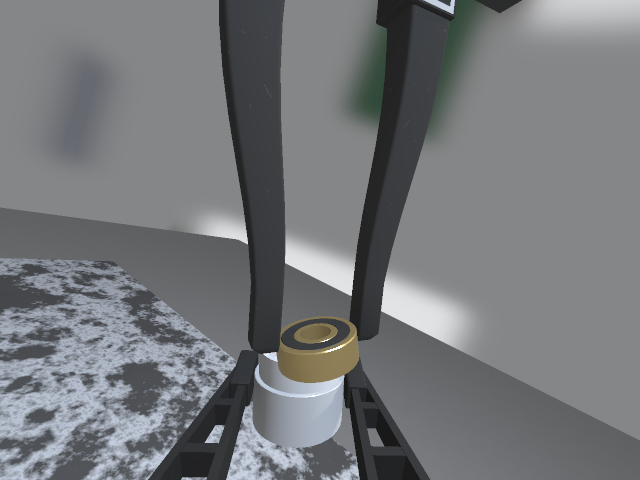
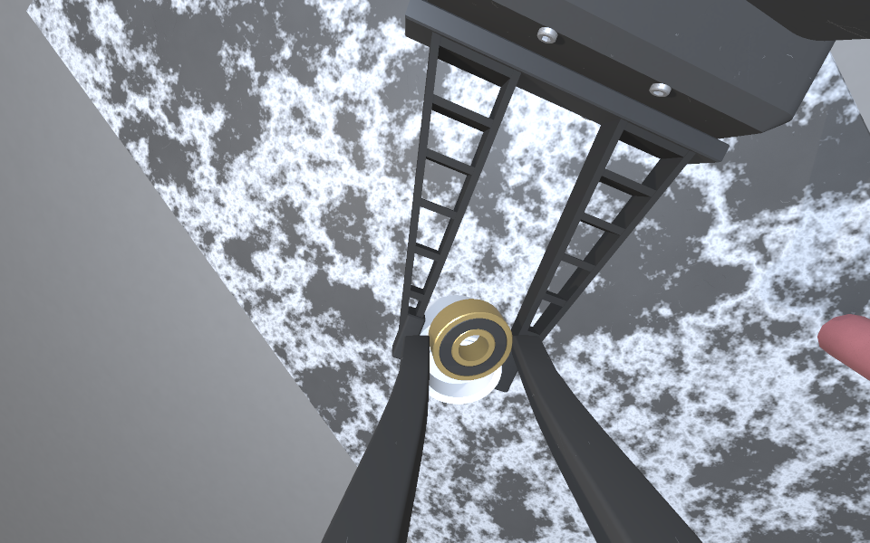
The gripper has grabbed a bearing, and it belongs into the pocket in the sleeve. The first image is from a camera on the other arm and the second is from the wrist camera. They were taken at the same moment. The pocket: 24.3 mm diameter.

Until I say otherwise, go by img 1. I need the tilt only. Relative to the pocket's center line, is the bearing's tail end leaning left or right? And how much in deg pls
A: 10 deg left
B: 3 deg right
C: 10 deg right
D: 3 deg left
A
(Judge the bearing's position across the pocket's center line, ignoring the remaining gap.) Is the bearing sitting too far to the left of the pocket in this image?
No
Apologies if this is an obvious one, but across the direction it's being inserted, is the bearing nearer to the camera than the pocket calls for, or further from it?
nearer
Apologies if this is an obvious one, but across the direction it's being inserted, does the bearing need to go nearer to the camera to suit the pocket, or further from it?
further
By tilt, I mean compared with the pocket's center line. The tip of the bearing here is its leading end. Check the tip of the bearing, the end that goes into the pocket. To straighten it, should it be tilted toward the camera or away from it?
Toward the camera
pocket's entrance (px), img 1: [301, 345]
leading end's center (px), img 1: [318, 357]
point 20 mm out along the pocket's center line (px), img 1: [304, 290]
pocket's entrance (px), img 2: [459, 371]
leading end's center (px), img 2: [466, 333]
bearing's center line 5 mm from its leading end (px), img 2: [470, 342]
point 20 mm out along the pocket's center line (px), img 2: [463, 416]
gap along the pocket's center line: 4.3 mm
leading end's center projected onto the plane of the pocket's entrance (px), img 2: [465, 325]
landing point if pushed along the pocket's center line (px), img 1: [317, 371]
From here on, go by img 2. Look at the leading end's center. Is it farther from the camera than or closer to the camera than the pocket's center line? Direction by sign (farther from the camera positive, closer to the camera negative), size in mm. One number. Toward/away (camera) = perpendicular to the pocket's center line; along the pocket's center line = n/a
-18.0
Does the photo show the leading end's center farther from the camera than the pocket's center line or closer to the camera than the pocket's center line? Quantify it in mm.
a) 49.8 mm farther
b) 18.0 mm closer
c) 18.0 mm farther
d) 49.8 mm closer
b
